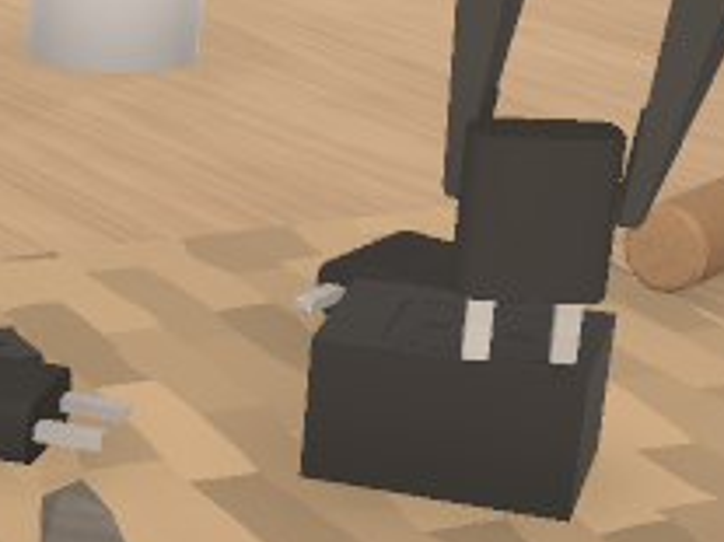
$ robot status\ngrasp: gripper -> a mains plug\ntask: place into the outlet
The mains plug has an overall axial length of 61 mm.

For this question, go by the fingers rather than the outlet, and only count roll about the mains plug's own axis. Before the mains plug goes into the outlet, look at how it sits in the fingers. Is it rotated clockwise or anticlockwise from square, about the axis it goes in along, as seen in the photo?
It's rotated anticlockwise from square.
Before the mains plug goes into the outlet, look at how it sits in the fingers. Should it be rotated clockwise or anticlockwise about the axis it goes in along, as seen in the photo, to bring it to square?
It should be rotated clockwise.
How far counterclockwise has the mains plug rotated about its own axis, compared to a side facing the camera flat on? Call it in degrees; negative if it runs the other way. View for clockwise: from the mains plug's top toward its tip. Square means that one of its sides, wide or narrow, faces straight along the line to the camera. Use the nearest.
10
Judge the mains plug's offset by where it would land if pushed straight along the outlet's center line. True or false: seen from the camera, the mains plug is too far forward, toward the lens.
True
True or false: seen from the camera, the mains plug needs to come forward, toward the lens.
False
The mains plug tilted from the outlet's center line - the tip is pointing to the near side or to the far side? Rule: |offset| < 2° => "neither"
neither
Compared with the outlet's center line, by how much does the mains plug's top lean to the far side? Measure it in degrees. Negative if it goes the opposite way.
0
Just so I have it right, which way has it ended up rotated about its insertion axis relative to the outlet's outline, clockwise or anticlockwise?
Anticlockwise
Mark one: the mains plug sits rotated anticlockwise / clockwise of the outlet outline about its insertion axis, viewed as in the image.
anticlockwise
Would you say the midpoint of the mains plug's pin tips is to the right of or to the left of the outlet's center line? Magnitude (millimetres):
11.0 mm right
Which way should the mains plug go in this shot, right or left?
It should go left.
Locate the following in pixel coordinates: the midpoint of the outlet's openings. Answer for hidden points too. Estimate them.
(477, 330)
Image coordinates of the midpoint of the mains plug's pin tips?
(518, 360)
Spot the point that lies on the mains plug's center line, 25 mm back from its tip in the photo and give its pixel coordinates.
(529, 267)
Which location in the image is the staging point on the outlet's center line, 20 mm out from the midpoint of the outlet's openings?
(485, 259)
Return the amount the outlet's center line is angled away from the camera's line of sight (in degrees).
70
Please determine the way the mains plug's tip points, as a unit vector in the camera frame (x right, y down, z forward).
[-0.01, 0.91, 0.41]
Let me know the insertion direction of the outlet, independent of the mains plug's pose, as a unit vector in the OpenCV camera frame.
[-0.01, 0.91, 0.41]
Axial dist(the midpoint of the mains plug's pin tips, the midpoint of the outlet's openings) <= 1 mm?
yes
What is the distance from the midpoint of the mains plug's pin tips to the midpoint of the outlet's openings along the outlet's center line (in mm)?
0.1
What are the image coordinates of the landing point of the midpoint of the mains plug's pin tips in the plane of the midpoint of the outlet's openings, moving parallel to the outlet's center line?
(517, 360)
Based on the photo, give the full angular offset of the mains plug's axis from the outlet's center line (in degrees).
0
